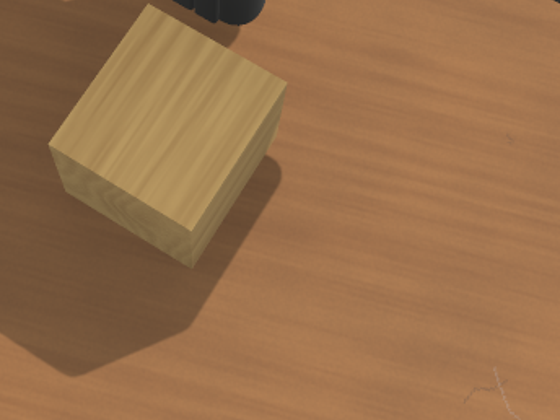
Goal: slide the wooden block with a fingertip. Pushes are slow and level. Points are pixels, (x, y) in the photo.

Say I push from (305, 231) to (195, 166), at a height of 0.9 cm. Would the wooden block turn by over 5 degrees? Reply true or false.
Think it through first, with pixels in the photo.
In the photo, it goes mostly left.
The center of mass is at (170, 140). Projected to the push's height, it's at (171, 151).
The push's line passes through the center of mass.
Pushing left, through the center of mass, slides it with almost no turn.
Answer: false
